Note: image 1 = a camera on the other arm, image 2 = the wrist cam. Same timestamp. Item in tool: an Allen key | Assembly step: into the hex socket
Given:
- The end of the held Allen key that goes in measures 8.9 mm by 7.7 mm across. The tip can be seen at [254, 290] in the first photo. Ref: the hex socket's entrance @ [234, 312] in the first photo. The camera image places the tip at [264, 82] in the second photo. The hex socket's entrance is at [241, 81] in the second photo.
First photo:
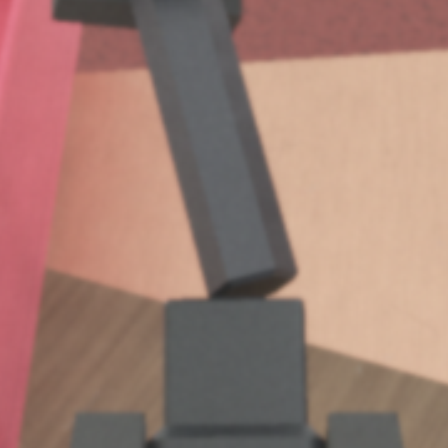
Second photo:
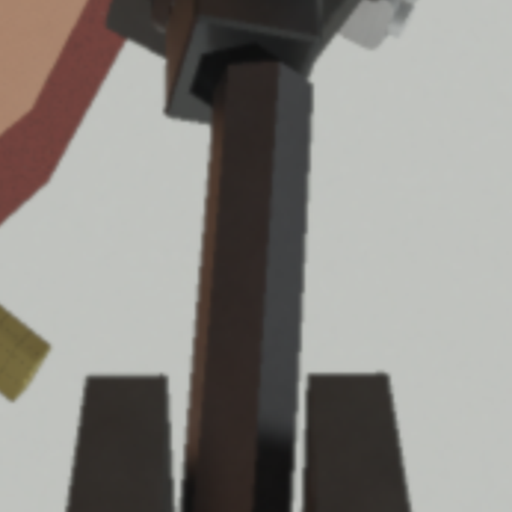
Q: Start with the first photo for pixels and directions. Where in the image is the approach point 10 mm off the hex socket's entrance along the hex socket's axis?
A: [232, 211]

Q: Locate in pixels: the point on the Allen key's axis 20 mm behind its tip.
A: [203, 99]

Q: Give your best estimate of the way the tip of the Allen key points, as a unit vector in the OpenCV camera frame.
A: [0.25, 0.92, -0.31]

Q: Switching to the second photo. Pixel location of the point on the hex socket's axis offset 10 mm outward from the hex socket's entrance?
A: [242, 164]

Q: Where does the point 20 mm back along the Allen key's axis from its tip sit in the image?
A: [250, 291]

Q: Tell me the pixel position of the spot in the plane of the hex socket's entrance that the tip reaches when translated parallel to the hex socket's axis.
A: [263, 68]

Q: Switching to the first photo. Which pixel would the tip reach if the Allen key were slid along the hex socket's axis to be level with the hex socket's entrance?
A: [255, 308]

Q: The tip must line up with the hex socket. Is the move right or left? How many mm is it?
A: 2.0 mm left

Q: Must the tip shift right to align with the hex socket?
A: No

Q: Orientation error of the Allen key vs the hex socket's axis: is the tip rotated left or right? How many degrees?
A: 14° right

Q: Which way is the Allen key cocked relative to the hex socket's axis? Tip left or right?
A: Right

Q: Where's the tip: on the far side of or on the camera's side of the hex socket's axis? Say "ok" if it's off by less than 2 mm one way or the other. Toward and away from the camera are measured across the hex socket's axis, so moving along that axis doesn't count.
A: ok

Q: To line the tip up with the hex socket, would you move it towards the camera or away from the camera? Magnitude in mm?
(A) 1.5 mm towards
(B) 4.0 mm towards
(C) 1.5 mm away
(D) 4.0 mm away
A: C

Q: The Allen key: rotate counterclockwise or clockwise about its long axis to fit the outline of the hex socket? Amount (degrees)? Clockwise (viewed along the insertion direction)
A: 3° counterclockwise
